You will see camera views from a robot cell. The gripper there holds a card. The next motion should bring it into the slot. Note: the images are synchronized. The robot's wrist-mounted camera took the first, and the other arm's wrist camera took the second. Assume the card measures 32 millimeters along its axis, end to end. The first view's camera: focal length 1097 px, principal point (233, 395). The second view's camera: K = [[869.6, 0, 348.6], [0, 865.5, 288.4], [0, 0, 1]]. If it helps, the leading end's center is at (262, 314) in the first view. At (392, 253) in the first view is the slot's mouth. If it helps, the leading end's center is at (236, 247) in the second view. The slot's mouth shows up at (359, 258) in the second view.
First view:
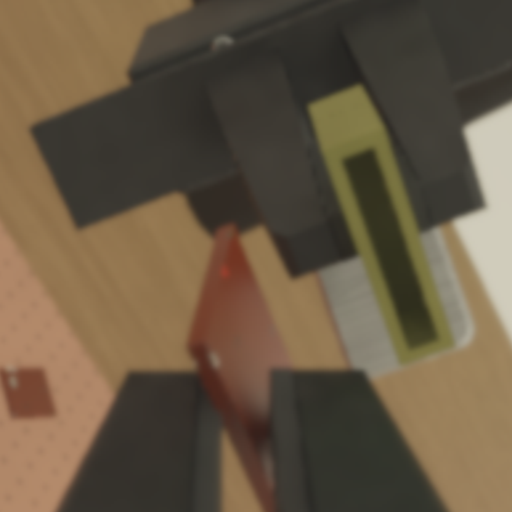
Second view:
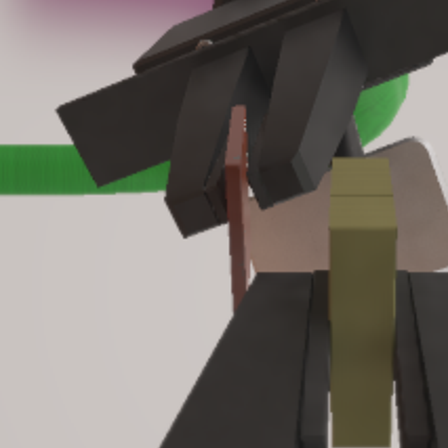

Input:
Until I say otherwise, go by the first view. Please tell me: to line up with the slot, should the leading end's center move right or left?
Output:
Right

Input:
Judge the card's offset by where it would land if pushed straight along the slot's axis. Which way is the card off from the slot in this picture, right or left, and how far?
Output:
Left, 16.7 mm

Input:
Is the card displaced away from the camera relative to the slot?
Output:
Yes

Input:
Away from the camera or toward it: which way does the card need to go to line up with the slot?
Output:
toward

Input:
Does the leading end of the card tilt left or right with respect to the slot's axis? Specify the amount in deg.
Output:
5 degrees right

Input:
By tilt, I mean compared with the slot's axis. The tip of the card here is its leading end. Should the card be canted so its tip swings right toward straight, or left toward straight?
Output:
Left

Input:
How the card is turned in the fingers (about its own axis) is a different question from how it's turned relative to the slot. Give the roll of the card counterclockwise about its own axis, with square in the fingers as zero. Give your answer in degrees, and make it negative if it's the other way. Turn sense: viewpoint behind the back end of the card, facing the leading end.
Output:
+22
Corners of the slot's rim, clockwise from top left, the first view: (340, 159), (374, 146), (440, 340), (408, 351)
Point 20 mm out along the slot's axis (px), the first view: (418, 319)
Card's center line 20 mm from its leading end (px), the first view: (252, 391)
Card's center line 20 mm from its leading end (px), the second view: (240, 198)
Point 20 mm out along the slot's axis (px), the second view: (358, 206)
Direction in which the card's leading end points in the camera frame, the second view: [0.09, 0.44, -0.90]
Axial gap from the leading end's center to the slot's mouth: 0.4 mm
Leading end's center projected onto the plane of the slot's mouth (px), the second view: (236, 248)
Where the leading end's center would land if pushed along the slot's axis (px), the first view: (262, 313)
